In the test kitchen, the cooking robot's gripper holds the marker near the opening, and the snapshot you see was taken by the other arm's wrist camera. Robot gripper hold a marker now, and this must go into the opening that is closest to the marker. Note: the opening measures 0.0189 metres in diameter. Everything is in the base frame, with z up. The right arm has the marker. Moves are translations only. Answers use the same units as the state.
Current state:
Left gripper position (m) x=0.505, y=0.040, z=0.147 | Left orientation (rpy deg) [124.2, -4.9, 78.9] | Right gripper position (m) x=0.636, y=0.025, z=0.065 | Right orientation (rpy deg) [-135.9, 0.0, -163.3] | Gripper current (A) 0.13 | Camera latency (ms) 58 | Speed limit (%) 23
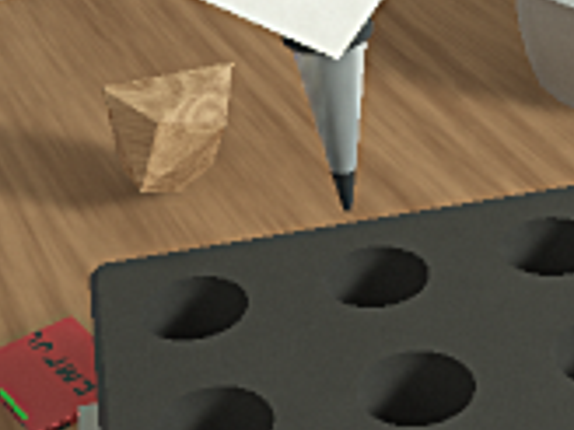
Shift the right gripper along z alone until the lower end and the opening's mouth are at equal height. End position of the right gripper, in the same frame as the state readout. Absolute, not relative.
x=0.636, y=0.025, z=0.050
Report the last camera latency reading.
58 ms
